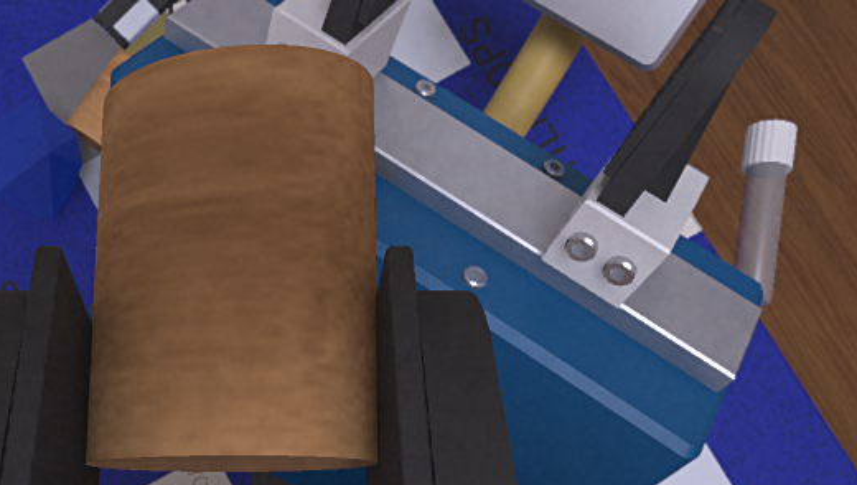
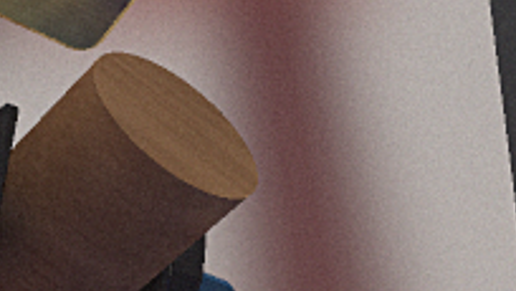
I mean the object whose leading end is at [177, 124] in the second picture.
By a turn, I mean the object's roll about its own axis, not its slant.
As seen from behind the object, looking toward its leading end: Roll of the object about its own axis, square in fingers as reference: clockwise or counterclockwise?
counterclockwise
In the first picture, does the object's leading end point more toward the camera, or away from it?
away
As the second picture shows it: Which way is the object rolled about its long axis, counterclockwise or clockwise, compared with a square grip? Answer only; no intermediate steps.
clockwise
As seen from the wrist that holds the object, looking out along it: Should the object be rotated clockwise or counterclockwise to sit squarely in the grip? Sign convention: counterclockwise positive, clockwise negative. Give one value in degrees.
-19
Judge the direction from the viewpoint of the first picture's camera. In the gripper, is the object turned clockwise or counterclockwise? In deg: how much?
counterclockwise, 19°
